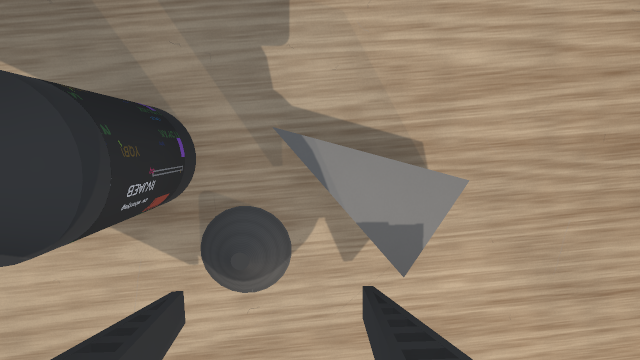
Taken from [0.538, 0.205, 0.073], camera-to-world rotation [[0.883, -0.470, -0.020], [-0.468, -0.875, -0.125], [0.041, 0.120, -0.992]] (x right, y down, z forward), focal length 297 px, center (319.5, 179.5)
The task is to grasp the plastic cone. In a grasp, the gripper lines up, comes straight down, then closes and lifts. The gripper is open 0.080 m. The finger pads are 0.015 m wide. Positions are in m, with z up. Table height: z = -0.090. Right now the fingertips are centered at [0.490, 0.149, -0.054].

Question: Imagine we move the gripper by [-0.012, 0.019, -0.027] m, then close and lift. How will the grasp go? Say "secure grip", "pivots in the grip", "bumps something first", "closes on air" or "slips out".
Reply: slips out
